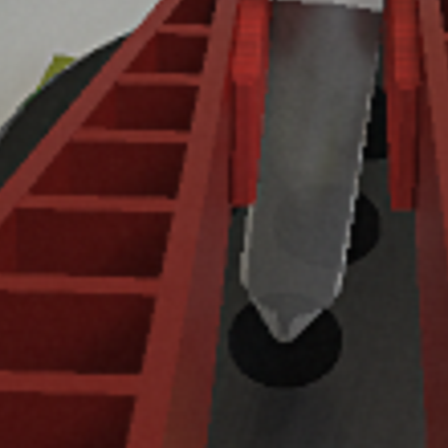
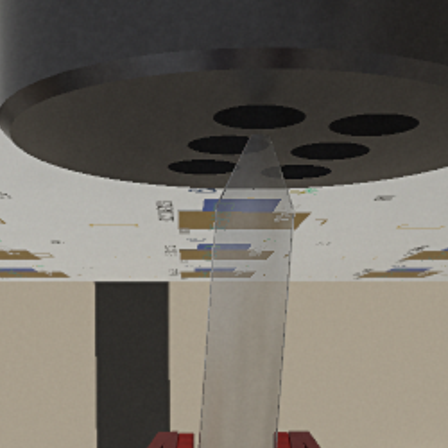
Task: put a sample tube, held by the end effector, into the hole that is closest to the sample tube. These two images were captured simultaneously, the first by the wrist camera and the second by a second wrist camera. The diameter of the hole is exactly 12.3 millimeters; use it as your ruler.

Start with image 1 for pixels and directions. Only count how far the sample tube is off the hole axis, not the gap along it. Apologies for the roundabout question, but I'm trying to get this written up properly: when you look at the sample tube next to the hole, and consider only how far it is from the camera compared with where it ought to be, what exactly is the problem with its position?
It's too close to the camera

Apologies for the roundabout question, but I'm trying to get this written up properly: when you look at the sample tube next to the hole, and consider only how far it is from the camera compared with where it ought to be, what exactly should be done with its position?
Move it farther from the camera
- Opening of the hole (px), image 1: [285, 339]
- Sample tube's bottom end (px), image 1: [284, 331]
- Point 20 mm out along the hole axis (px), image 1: [286, 212]
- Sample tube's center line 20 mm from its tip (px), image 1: [301, 204]
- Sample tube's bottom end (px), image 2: [260, 136]
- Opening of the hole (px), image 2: [259, 117]
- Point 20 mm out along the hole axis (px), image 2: [260, 270]
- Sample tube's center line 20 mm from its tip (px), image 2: [249, 290]
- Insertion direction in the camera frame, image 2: [-0.01, -1.00, -0.04]
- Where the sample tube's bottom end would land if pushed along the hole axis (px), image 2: [260, 115]
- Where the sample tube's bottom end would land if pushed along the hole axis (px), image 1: [283, 347]
